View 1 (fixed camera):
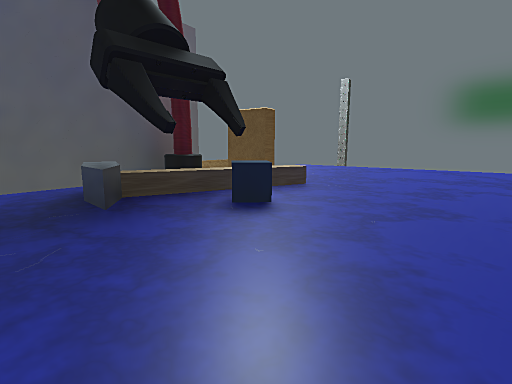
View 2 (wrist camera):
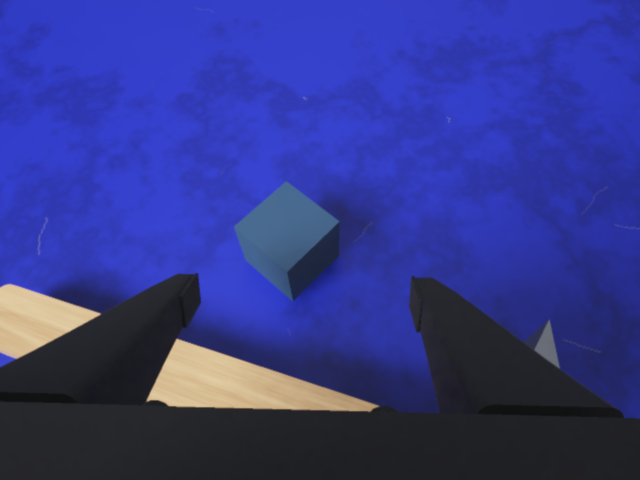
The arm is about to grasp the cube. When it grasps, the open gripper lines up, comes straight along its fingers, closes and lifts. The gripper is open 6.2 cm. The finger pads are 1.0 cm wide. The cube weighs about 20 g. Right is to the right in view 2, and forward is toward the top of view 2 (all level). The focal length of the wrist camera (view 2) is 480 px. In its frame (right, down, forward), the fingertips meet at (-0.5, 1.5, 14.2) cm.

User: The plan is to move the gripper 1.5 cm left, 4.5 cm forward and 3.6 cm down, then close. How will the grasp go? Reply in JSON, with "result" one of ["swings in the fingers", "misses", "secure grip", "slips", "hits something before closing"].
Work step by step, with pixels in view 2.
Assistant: Open fingertips: (199, 222) and (351, 223)
Their height above the table: 1.6 cm
Way in: clear.
The fingers overlap it by 2.5 cm from their tips.
Width at the pads: 3.8 cm
Once gripped, the pads press on it head-on.
Weight: about 20 g
Center of mass: (289, 242)
The pads can hold that.
Answer: {"result": "secure grip"}
